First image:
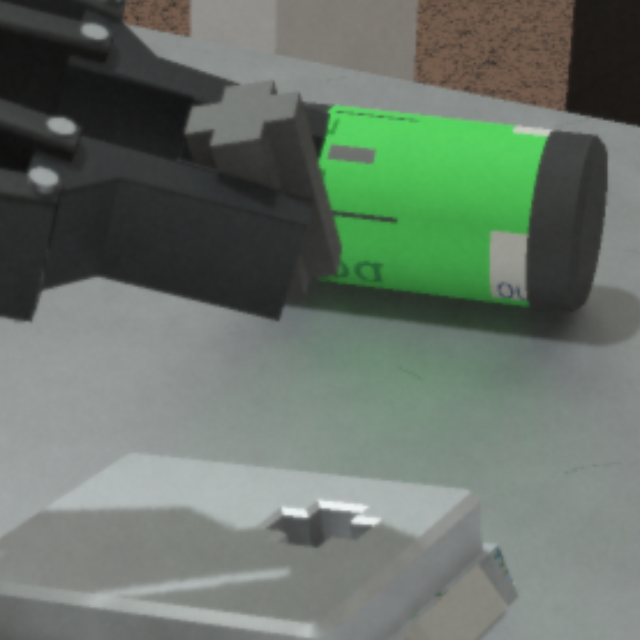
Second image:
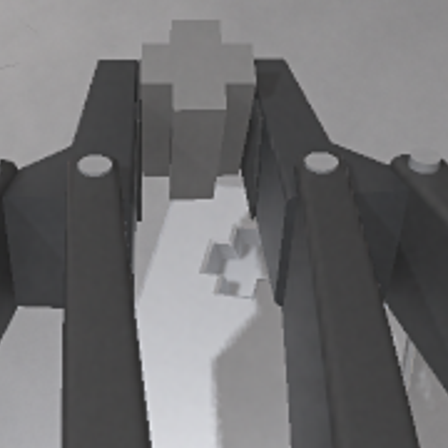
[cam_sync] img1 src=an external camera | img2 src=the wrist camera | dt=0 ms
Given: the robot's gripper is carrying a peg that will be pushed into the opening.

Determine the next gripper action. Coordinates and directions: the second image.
Tilt the peg's tail end 15 deg left and 12 deg farther from the camera, pivoting on its tip. Twist it 18 deg clockwise, as seen from its tail end. Move the peg 0.13 cm right and 0.13 cm farther from the camera. Then push it straight in.
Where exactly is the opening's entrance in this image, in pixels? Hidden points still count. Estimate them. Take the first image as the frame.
(318, 523)
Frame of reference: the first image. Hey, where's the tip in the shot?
(288, 268)
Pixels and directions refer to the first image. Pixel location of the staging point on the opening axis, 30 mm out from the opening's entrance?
(304, 365)
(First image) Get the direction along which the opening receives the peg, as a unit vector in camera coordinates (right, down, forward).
[0.06, 0.89, 0.46]
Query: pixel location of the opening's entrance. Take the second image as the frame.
(243, 259)
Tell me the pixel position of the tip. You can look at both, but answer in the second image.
(189, 158)
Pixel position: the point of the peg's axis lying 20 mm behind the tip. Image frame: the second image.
(194, 100)
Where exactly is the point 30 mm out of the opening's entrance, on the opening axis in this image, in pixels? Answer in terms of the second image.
(214, 196)
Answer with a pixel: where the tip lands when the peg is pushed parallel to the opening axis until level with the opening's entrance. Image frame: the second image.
(240, 265)
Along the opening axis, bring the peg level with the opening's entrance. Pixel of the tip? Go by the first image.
(309, 521)
